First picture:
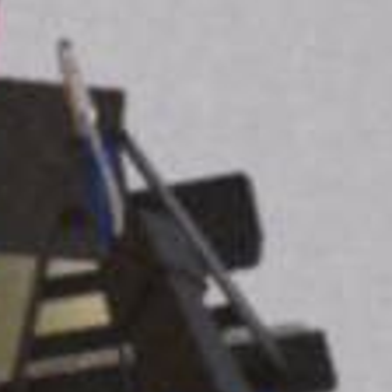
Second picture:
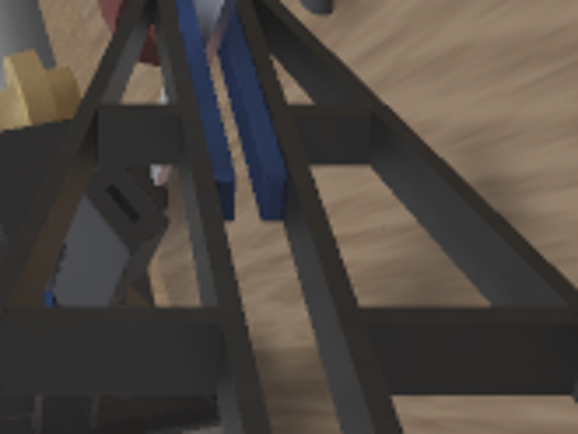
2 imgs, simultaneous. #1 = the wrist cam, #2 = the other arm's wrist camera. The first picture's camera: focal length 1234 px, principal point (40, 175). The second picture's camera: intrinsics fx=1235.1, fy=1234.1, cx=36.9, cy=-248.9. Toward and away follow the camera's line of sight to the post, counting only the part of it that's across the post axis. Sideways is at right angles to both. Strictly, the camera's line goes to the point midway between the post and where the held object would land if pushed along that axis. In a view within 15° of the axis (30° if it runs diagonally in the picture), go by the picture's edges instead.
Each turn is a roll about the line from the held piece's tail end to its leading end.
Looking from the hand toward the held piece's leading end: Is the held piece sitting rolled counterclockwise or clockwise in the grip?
clockwise
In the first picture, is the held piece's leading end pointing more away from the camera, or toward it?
away
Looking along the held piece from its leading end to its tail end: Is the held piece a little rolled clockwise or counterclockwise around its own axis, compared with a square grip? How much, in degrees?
counterclockwise, 29°
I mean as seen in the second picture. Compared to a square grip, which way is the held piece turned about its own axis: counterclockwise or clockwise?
counterclockwise
